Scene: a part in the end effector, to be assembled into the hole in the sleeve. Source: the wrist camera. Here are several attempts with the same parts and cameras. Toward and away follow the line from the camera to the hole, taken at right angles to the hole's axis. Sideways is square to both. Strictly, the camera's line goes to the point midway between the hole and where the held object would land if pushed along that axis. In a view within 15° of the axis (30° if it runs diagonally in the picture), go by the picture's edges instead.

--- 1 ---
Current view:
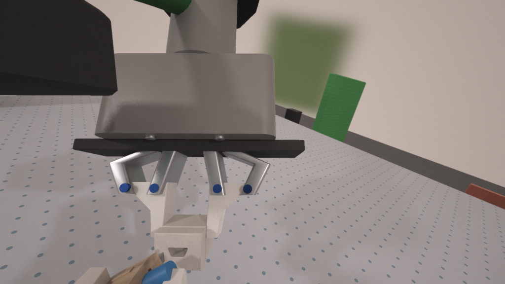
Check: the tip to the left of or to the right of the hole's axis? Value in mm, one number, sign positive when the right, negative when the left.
-5.0
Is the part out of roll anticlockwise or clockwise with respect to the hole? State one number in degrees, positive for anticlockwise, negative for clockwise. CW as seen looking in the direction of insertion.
28.8
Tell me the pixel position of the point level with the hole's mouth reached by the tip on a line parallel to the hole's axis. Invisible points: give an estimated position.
x=165, y=249
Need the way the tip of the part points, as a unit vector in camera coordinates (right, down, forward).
[0.01, 0.00, 1.00]

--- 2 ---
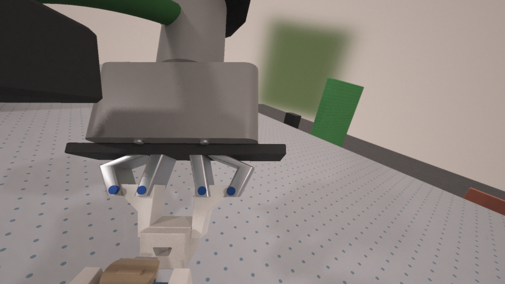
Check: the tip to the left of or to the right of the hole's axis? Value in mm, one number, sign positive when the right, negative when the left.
-2.2
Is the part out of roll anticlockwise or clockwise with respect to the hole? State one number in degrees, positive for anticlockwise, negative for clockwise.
-7.1
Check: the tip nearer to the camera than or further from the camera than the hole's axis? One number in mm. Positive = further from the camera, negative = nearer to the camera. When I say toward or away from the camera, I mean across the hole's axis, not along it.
-1.4
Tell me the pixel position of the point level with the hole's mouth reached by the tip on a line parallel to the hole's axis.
x=160, y=246
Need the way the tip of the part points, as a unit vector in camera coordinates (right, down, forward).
[-0.15, 0.02, 0.99]

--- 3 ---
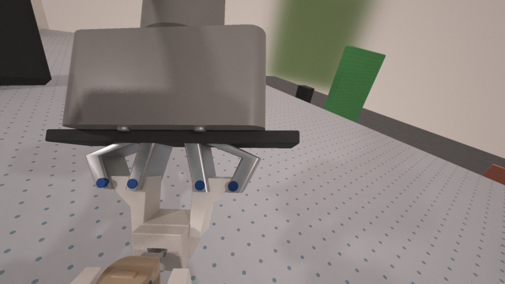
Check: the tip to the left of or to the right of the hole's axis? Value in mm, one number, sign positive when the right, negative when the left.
0.0
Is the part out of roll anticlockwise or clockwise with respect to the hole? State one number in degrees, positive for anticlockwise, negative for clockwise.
0.0
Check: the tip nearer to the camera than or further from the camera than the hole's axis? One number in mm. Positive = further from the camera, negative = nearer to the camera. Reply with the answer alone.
0.0
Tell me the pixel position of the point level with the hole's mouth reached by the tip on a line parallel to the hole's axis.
x=157, y=252
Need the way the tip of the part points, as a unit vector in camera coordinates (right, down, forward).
[0.07, -0.12, 0.99]

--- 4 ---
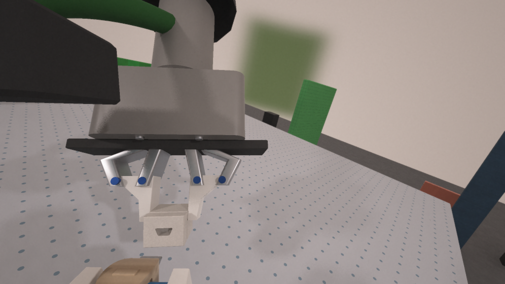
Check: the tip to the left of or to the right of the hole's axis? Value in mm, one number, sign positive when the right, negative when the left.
4.8
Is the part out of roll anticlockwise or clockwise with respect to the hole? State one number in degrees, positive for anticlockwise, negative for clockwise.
0.0
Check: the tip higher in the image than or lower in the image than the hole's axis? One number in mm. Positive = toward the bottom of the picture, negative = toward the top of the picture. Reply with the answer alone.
-0.5
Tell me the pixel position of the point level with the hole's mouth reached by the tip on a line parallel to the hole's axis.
x=172, y=230
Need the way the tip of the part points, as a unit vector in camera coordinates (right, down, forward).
[0.01, 0.00, 1.00]

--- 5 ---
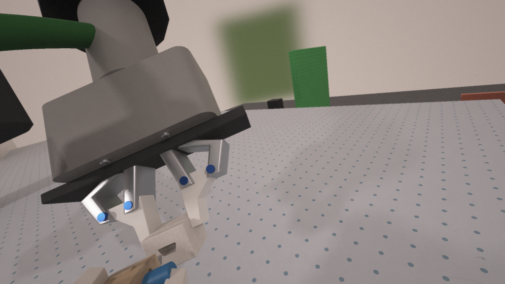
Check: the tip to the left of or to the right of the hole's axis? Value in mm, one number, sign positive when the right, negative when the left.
-1.2
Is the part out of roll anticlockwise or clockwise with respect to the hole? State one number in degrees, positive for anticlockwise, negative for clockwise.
0.6
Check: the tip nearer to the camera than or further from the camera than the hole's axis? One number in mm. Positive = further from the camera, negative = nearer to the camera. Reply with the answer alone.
-0.3
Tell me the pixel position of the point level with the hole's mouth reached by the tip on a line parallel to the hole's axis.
x=166, y=247
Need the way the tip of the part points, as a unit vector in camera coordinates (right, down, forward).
[-0.02, 0.06, 1.00]
